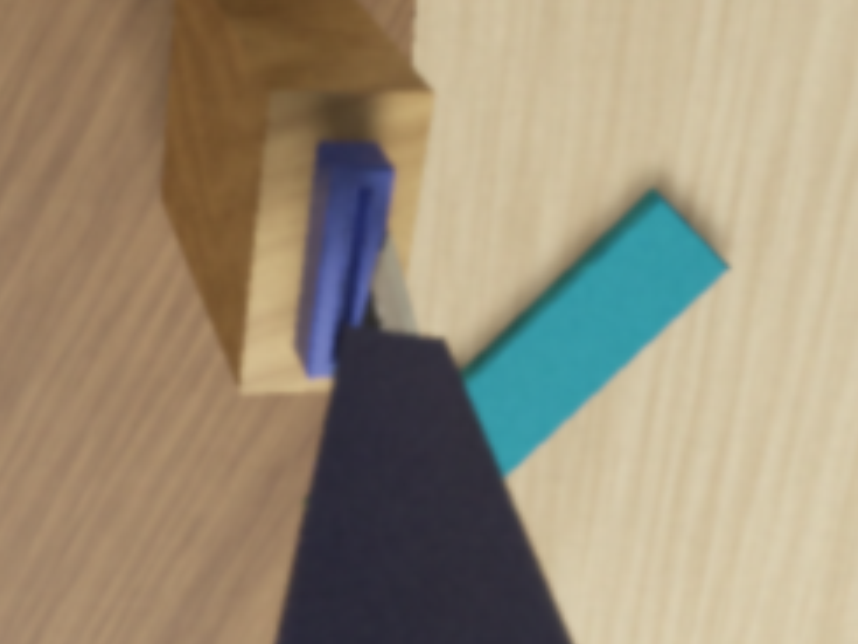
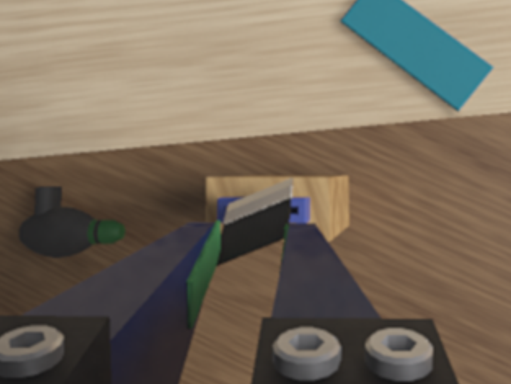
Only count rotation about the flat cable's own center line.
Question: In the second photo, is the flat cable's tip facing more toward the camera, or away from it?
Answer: Away
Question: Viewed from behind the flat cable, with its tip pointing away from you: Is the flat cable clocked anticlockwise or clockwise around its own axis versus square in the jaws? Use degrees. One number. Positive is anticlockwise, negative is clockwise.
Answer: 25
